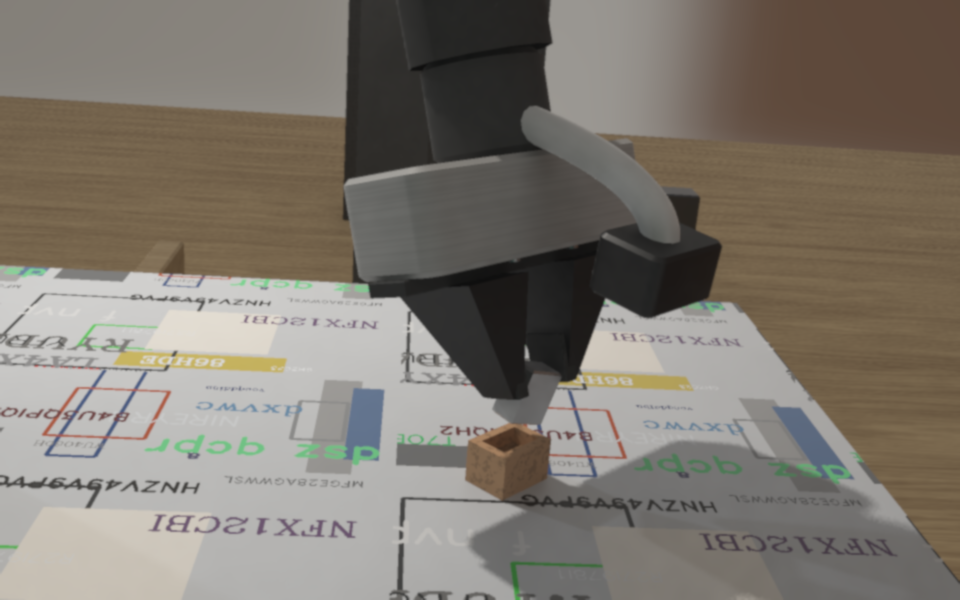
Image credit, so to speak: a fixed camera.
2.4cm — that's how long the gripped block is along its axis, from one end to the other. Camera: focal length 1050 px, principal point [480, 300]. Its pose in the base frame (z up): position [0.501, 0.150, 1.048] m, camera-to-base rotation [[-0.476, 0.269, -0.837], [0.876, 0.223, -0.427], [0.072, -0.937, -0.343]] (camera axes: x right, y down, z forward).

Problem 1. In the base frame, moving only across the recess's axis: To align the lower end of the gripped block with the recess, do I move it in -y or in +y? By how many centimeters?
-y, 0.21 cm

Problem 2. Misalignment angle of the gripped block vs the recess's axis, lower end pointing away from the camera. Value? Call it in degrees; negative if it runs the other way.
-9.6

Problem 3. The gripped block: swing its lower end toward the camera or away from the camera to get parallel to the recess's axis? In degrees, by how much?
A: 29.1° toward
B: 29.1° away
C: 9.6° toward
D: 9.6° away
D

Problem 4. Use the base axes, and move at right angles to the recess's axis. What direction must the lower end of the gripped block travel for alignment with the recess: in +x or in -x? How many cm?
-x, 0.06 cm

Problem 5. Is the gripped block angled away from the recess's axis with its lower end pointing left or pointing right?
Left

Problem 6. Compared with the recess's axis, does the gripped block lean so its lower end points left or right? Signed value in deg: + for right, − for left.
-17.2

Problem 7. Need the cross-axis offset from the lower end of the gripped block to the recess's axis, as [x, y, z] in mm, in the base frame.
[-0.6, -2.1, 0.0]

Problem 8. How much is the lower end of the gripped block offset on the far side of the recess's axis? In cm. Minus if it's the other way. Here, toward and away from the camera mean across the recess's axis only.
-0.14

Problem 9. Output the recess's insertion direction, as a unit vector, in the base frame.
[0.00, 0.00, -1.00]

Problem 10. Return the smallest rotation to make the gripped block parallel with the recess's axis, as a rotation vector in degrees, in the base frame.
[12, 16, 0]
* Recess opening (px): [510, 439]
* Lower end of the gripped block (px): [515, 418]
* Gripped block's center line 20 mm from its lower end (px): [534, 375]
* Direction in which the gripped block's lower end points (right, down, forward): [-0.37, 0.91, 0.19]
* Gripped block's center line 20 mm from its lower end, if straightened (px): [519, 375]
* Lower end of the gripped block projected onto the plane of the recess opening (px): [513, 441]
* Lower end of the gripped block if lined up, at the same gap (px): [512, 416]
